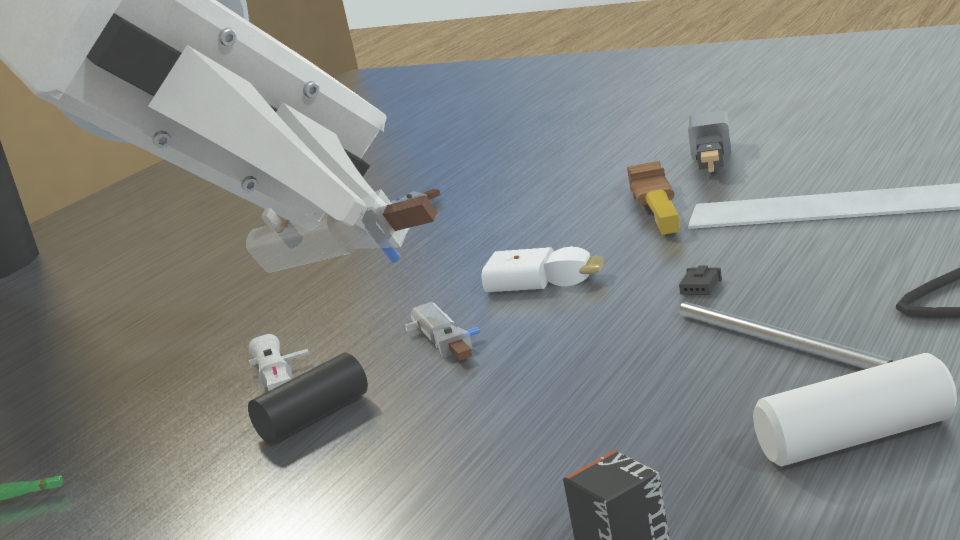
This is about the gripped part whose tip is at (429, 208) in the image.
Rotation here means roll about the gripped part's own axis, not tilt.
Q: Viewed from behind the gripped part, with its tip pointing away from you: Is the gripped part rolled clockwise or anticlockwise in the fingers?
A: anticlockwise

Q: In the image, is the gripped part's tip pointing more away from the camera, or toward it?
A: toward

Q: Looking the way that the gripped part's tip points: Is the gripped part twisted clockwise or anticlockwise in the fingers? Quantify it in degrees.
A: 25 degrees anticlockwise
